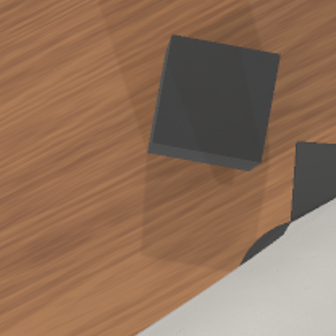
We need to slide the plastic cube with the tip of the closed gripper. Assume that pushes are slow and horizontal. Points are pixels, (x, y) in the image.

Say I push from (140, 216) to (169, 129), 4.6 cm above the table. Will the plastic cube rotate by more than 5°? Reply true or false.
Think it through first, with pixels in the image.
In the image, it goes mostly up.
The center of mass is at (211, 105). Projected to the push's height, it's at (215, 100).
The push's line passes left of the center of mass.
Pushing up, left of the center of mass, turns it clockwise.
Answer: true
